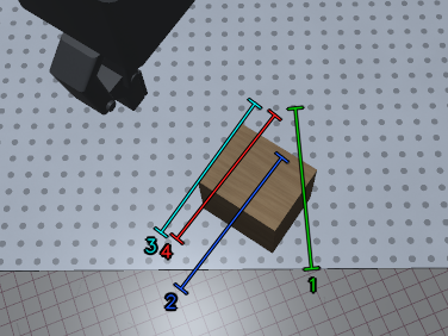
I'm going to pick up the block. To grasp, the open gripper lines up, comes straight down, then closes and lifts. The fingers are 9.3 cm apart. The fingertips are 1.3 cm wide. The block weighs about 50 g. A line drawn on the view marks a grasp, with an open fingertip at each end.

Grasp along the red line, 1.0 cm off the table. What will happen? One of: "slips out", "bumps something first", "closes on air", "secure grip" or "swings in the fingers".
secure grip
